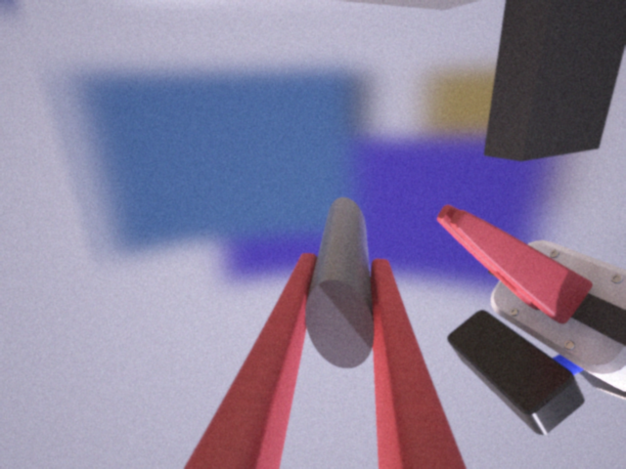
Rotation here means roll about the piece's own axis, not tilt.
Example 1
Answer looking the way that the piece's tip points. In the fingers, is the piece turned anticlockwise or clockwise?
Anticlockwise
